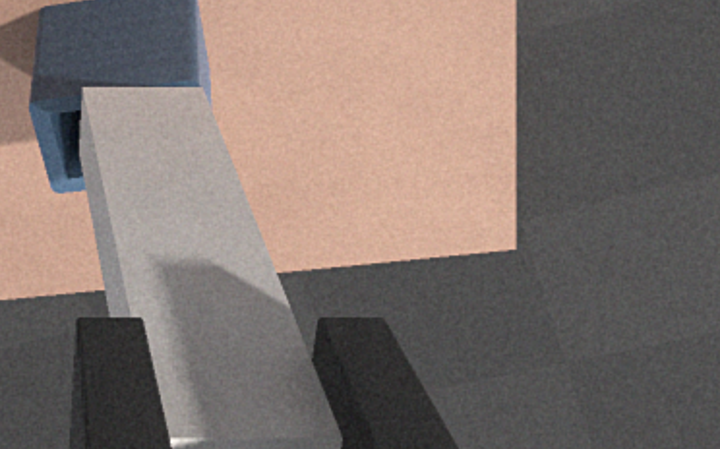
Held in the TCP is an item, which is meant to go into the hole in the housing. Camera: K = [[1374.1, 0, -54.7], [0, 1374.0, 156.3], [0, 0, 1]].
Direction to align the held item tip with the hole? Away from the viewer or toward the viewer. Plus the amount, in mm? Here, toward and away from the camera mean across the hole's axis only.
5 mm away

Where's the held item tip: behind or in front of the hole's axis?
In front

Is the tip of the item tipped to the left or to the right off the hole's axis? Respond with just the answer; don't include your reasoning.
Left

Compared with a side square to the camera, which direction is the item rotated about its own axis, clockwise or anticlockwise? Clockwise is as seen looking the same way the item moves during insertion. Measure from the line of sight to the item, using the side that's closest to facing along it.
Clockwise

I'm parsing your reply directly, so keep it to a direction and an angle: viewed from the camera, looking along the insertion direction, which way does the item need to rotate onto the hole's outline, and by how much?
counterclockwise 14.0°

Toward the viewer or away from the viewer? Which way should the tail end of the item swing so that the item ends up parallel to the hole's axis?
Away

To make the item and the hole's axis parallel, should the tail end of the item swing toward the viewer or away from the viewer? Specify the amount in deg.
13.0 deg away

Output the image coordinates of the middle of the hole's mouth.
[122, 139]

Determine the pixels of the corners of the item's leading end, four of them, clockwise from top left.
[82, 87], [202, 87], [196, 152], [79, 152]

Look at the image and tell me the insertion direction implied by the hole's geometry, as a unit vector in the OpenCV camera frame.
[0.11, -0.65, 0.75]

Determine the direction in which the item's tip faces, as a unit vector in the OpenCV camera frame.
[0.00, -0.46, 0.89]

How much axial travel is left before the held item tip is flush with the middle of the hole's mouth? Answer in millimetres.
2 mm

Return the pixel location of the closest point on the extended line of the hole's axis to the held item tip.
[122, 149]

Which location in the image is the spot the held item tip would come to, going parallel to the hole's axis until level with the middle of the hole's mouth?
[140, 110]

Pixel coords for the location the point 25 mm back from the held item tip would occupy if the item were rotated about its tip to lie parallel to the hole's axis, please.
[138, 244]
